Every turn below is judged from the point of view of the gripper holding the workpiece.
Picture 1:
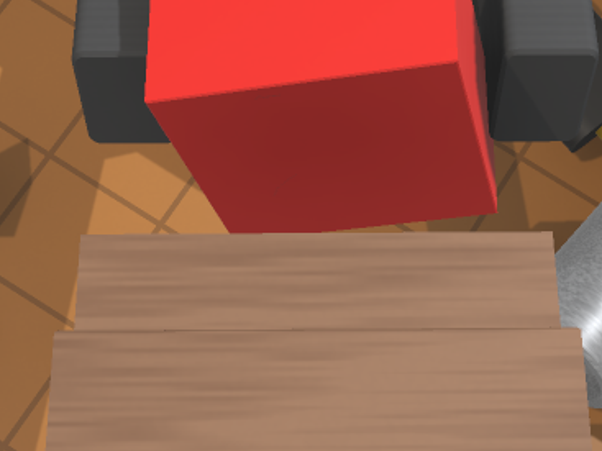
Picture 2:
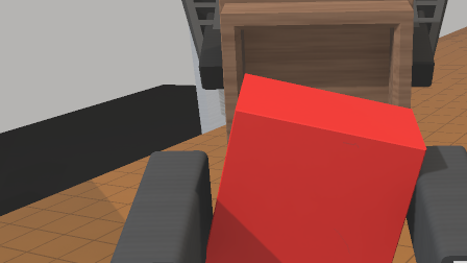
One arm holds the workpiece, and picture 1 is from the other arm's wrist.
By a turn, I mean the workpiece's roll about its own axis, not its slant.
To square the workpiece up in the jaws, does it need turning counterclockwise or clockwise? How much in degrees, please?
counterclockwise, 13.7°
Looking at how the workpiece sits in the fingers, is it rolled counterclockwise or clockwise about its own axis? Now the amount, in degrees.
clockwise, 13.7°
